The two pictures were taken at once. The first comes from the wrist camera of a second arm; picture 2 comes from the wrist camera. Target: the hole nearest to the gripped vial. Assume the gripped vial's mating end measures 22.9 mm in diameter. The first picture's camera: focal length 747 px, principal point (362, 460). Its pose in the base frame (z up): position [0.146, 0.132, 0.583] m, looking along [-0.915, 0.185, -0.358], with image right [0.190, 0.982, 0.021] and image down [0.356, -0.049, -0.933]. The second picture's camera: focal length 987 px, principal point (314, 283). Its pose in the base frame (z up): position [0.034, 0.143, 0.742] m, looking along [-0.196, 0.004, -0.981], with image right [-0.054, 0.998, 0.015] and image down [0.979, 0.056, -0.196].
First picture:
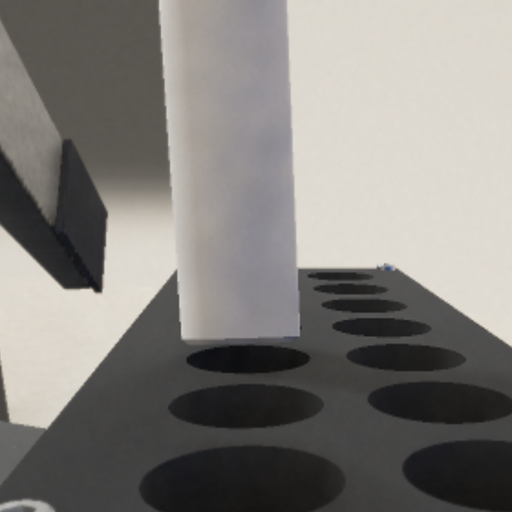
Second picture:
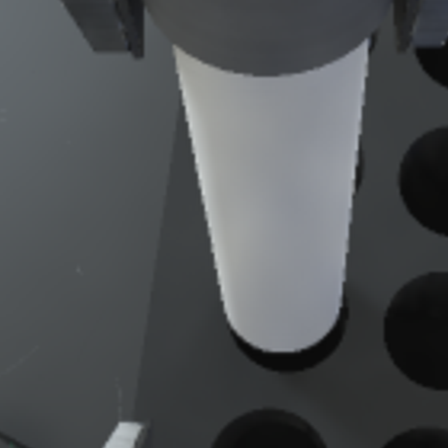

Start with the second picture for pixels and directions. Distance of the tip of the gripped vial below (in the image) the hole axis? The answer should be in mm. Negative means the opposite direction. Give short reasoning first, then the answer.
Bottom at (282, 298), hole at (287, 312)
Gap along the axis ≈ 2.6 mm
Pushed straight in, it lands at (282, 300)
Its miss has a component of 11.5 px toward the top of the picture
Scale that way ≈ 4.97 px/mm
Offset = 11.5 / 4.97 = 2.3 mm
=> -2.3

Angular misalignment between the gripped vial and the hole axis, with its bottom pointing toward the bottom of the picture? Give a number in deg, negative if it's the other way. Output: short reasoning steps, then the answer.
Bottom at (282, 298)
50 mm back along its center line: (277, 176)
If it were straight, that would be at (276, 236)
The difference has a component of 62.2 px toward the top of the picture
At about 6.55 px/mm, that's 62.2 / 6.55 = 9.5 mm
Its rear end leans asin(9.5 / 50) = 11° that way, so its bottom points toward the bottom of the picture
=> 11
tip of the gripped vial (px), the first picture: (241, 342)
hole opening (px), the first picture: (248, 358)
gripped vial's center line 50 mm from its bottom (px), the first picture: (227, 66)
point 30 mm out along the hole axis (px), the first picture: (243, 194)
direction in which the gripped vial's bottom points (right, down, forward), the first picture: [0.03, 0.98, 0.18]
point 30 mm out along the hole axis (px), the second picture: (285, 282)
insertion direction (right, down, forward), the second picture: [-0.01, 0.20, 0.98]
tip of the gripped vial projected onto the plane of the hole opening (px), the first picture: (242, 355)
